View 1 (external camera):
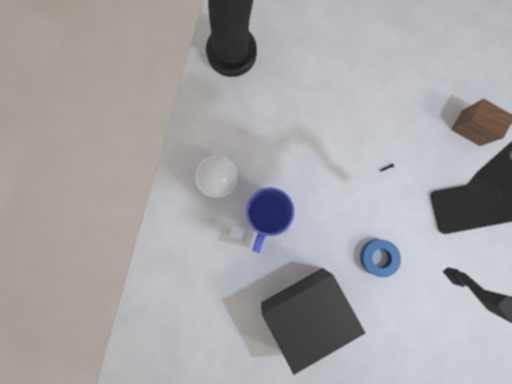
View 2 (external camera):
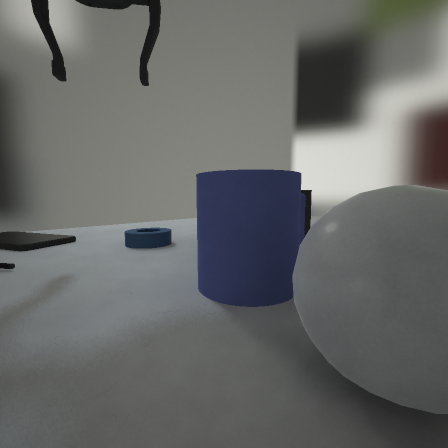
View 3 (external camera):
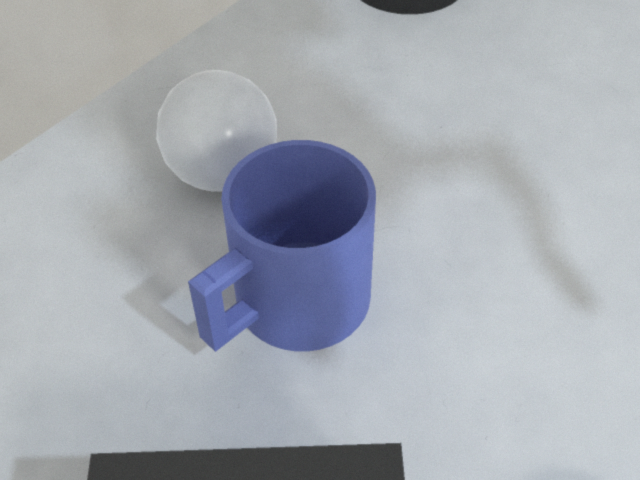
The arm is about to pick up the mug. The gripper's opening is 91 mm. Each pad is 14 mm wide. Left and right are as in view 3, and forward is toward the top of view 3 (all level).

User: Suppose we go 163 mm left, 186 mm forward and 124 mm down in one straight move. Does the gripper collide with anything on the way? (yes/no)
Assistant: no
